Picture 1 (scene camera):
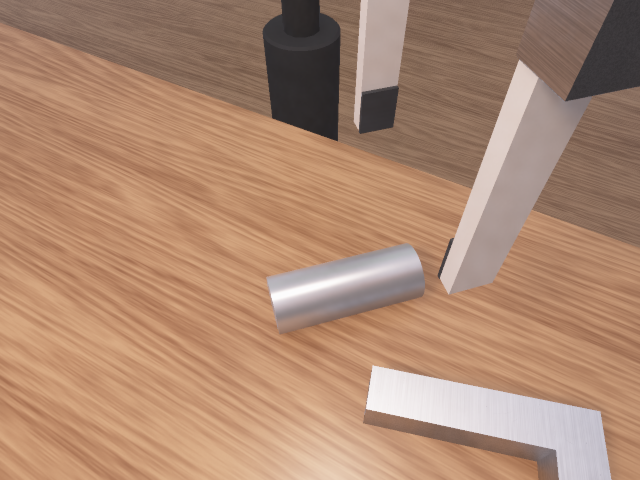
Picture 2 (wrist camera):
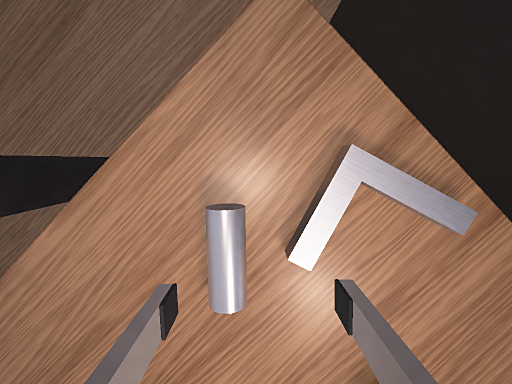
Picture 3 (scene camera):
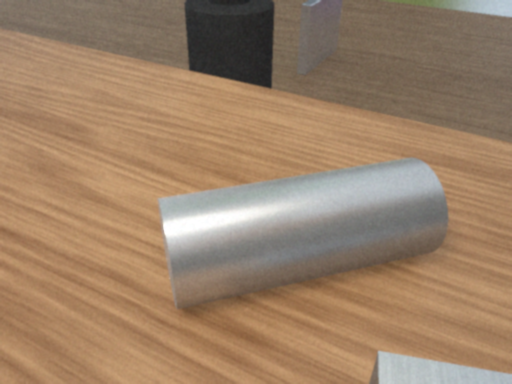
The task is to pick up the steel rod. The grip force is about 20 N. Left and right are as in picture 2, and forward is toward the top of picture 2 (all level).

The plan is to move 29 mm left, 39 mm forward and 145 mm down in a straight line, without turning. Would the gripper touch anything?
Yes
